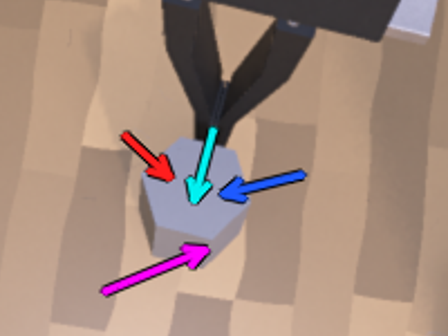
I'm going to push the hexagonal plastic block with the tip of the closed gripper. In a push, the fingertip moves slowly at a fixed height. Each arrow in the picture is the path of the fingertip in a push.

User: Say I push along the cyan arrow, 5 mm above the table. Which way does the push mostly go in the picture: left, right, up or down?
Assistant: down

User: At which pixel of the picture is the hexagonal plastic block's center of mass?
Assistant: (192, 205)

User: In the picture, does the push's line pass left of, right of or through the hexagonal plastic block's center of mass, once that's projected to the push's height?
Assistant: Through it

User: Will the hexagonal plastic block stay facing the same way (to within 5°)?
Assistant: Yes
